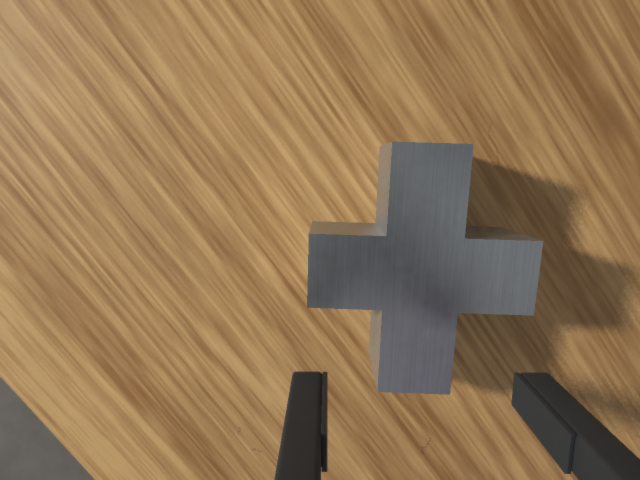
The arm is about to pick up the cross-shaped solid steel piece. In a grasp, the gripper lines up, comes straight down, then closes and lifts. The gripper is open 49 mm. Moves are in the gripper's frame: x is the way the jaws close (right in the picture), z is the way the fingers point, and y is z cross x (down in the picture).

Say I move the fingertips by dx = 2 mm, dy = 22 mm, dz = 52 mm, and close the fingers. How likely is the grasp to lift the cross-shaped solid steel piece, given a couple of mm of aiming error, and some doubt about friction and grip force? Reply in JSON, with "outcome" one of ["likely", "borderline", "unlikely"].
{"outcome": "borderline"}
